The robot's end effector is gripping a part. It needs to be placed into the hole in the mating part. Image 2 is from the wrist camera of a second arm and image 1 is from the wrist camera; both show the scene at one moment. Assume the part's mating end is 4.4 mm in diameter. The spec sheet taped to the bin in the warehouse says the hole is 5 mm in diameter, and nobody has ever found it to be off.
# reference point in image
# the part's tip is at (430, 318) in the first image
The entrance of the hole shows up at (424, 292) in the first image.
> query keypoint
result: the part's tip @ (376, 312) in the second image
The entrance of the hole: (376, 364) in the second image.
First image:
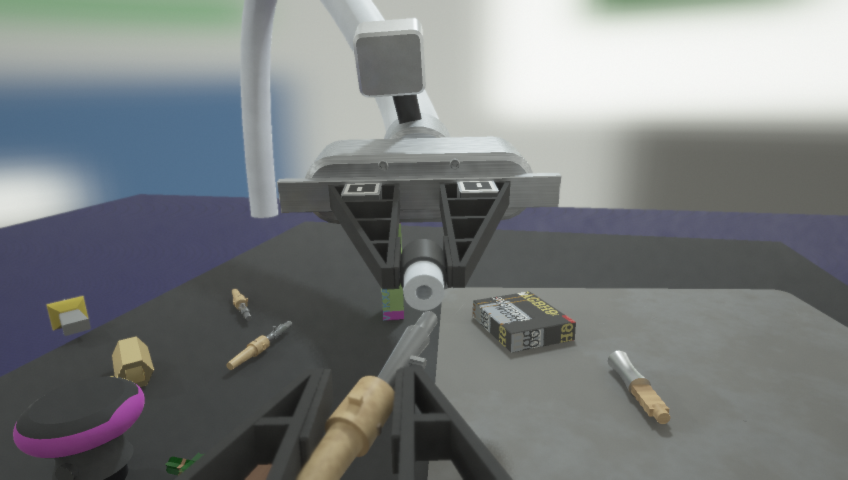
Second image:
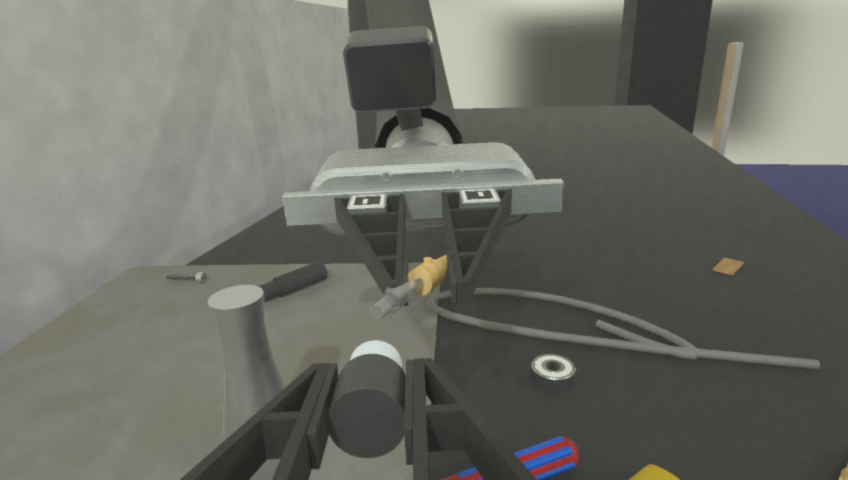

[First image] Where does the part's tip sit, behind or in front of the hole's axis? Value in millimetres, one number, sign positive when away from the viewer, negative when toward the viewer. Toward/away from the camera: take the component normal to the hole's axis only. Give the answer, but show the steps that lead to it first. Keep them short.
The first image: tip at (430, 318), hole at (424, 292)
The second image: tip at (376, 312), hole at (376, 364)
Let g be the gap along the axis, d the offset away from the first image's camera, and s the offset to the right in the first image
s ≈ 1.3 mm
In the first image it looks 6.6 mm out along the axis: 0.49 g + 0.87 d - 0.01 s = 6.6
In the second image it looks 13.9 mm out along the axis: 0.47 g - 0.87 d - 0.16 s = 13.9
Solving: g = 21.6 mm, d = -4.6 mm
Answer: -4.6
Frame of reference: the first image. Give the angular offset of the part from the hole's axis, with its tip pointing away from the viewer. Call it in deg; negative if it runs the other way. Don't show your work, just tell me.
-1
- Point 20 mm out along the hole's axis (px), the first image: (425, 329)
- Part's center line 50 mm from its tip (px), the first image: (325, 466)
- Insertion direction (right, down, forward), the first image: [-0.01, -0.39, 0.92]
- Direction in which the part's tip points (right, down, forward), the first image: [0.39, -0.40, 0.83]
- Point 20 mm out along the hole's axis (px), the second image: (381, 329)
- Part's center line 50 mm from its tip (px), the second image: (440, 267)
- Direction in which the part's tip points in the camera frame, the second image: [-0.40, 0.21, -0.89]
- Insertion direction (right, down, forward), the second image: [0.01, 0.24, -0.97]
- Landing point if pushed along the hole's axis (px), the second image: (369, 347)
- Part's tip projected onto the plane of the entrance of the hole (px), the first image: (427, 279)
